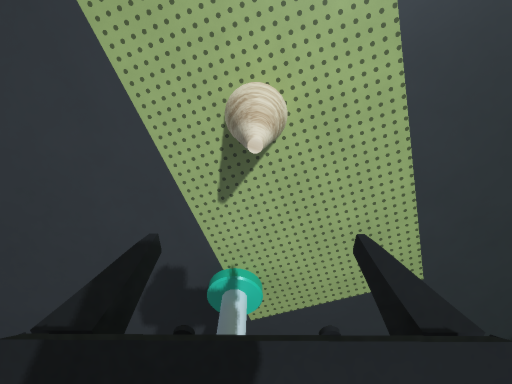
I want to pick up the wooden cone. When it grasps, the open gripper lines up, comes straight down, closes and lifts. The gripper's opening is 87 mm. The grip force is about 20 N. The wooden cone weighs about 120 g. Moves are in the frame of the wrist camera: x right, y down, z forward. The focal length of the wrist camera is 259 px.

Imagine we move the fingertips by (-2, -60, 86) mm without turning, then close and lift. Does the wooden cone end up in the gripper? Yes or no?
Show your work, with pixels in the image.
Open fingertips: (198, 143) and (309, 143)
Their height above the table: 117 mm
Way in: clear.
The fingers overlap it by 6 mm from their tips.
Width at the pads: 14 mm
Once gripped, the pads press on it about 15° from head-on.
Weight: about 120 g
Center of mass: (255, 122), 0 mm horizontally from the middle of where it's gripped
The pads can hold that.
Answer: Yes

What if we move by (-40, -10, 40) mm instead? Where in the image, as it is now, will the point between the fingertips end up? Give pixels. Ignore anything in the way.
(189, 213)

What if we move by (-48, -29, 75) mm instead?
(191, 183)

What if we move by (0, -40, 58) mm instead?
(256, 165)

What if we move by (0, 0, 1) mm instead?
(257, 242)
